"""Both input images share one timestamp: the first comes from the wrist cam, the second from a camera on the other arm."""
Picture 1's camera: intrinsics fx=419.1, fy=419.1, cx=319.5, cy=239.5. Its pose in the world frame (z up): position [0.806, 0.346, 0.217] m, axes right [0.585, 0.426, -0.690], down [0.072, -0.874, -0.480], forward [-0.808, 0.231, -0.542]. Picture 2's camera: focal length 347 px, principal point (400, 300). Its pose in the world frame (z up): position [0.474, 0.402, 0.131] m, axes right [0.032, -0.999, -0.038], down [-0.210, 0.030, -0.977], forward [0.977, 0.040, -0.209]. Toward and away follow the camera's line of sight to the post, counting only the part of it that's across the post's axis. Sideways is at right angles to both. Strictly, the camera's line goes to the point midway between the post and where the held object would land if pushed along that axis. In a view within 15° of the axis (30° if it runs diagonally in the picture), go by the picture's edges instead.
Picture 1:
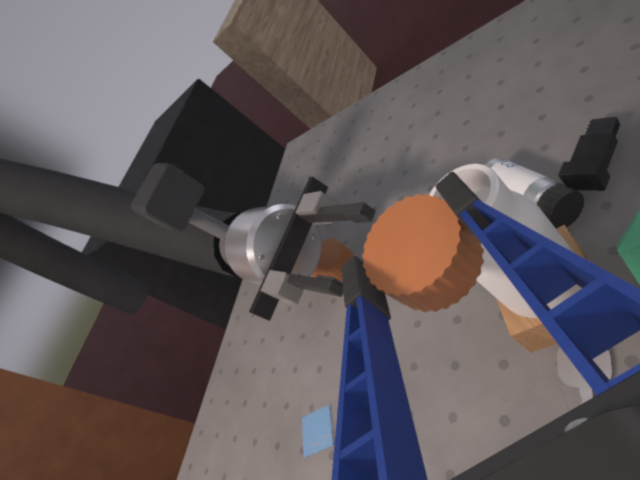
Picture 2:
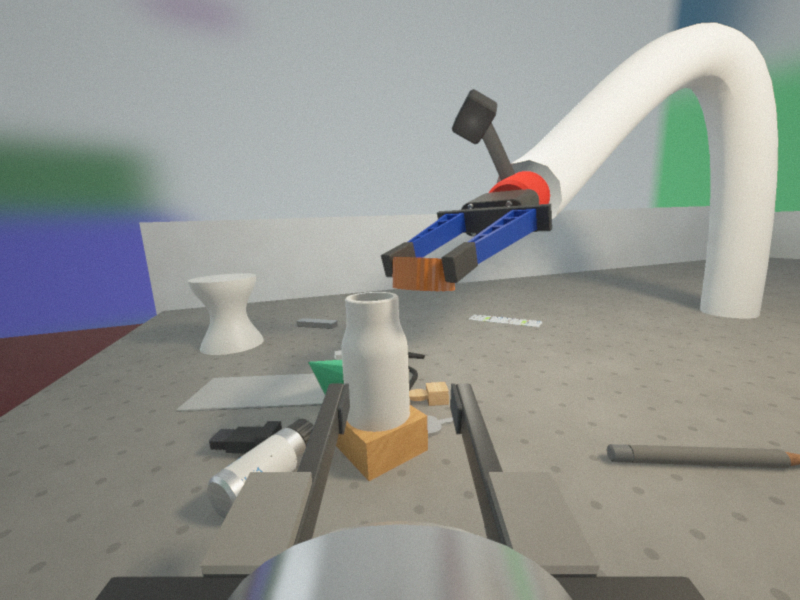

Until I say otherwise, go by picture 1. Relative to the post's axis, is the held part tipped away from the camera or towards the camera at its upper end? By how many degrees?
Towards, 7 degrees
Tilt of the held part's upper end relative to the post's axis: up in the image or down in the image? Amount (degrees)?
0 degrees
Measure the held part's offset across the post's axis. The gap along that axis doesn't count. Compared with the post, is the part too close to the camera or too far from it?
Too close
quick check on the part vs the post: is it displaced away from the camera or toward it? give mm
toward the camera, 21 mm
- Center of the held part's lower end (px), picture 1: (433, 262)
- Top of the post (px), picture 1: (458, 196)
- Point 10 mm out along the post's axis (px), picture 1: (446, 183)
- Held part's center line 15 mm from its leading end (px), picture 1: (414, 247)
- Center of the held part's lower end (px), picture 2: (423, 288)
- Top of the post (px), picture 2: (371, 296)
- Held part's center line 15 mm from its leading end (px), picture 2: (424, 265)
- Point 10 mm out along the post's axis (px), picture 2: (370, 281)
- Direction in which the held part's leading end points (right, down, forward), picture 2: [-0.04, 0.99, 0.11]
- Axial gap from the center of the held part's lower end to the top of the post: 4 mm
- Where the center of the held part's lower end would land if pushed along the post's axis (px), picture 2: (423, 293)
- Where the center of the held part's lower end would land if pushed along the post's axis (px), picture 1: (438, 266)
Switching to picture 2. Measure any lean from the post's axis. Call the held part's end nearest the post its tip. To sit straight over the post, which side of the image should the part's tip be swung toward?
Right
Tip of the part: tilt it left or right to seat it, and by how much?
Right by 4°
